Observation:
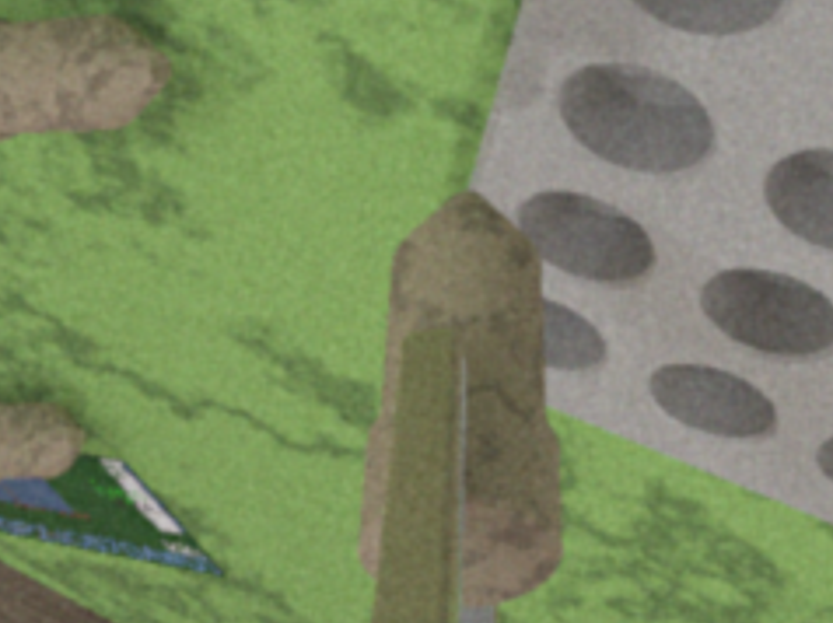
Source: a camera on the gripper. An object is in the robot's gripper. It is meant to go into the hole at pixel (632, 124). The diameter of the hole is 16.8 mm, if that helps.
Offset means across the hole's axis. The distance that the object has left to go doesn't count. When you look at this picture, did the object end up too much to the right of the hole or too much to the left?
left
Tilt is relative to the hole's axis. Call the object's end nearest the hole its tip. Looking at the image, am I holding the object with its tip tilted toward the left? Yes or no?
Yes
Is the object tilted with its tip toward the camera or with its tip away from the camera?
It's tilted 12° with its tip away from the camera.
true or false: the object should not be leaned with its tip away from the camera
true
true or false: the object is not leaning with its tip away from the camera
false
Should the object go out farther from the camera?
No
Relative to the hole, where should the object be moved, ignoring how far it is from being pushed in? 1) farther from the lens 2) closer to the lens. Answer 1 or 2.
2
